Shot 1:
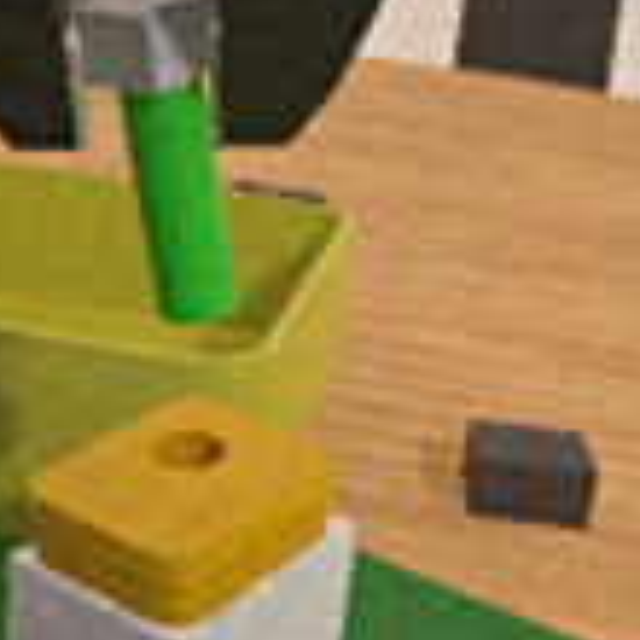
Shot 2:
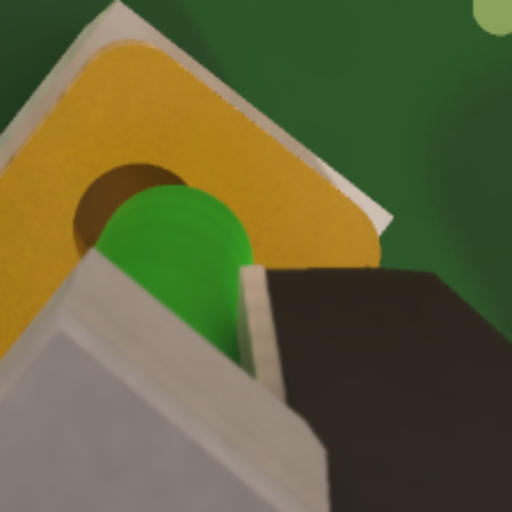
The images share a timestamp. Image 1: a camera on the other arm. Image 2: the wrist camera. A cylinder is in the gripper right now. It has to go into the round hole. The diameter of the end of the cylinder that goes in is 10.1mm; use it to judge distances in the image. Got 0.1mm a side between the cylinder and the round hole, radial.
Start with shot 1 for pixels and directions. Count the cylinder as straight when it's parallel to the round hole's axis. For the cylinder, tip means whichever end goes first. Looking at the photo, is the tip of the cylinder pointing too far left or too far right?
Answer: It's pointing too far right.

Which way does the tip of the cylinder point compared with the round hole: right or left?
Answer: Right

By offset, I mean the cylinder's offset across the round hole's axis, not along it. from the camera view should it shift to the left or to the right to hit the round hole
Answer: to the left

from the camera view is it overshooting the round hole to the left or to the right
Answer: to the right

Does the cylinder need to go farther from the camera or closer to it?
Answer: Closer to the camera, by 1.3 mm.

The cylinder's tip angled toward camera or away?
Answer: away

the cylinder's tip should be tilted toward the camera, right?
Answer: yes
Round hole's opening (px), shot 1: (187, 449)
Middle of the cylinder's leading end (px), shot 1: (198, 306)
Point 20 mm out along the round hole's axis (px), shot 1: (185, 310)
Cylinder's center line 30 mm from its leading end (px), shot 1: (158, 83)
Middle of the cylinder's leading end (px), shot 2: (175, 262)
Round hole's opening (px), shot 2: (139, 229)
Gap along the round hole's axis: 19.9 mm
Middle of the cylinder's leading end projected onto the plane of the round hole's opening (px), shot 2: (159, 211)
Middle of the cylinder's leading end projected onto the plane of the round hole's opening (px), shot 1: (200, 444)
